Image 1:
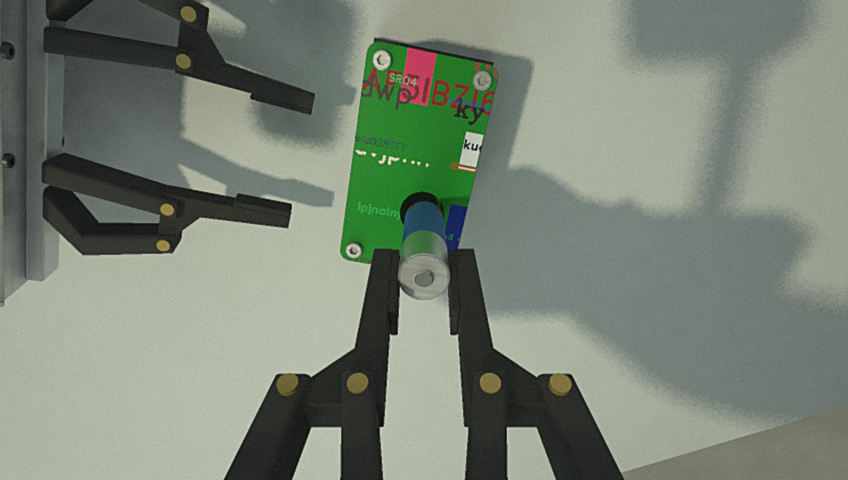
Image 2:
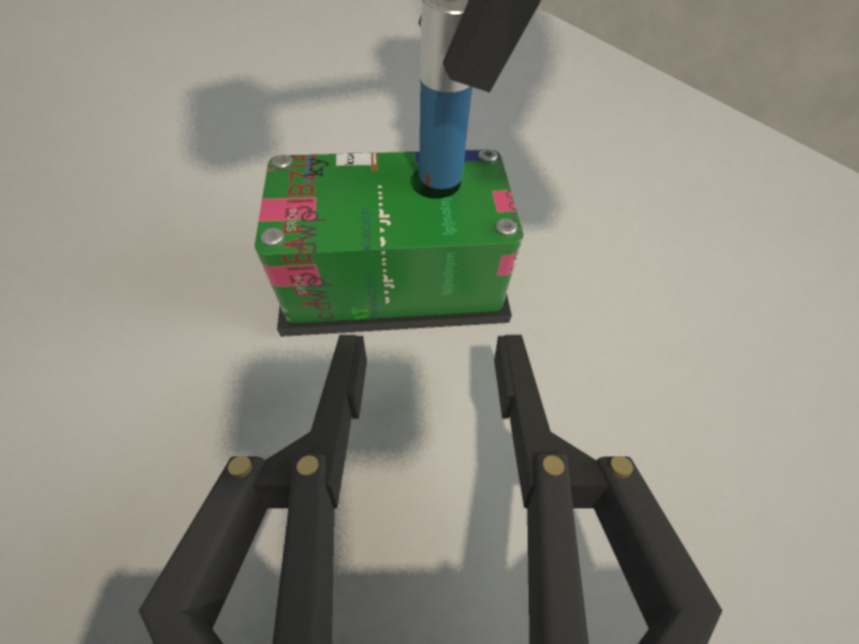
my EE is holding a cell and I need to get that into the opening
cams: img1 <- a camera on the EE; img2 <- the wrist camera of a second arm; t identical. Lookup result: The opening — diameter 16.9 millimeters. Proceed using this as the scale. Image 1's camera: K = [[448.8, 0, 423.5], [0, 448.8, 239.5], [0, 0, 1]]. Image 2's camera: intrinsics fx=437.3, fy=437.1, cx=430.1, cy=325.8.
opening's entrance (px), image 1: (422, 213)
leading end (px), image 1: (423, 219)
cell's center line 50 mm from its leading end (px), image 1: (423, 277)
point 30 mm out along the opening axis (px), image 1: (421, 242)
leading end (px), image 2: (440, 175)
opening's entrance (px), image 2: (435, 181)
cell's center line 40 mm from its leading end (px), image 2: (449, 43)
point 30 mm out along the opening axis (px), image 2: (440, 92)
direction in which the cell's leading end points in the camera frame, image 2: [-0.04, 0.54, 0.84]
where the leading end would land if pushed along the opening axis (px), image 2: (440, 179)
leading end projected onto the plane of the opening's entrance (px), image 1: (423, 218)
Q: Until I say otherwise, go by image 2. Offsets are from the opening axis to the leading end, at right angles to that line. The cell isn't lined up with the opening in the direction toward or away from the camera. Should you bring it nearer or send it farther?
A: Nearer
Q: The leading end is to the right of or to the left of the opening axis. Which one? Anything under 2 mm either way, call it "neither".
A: neither
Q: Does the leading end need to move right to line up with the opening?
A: no
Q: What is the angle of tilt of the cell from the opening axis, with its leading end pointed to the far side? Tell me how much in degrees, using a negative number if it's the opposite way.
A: 0
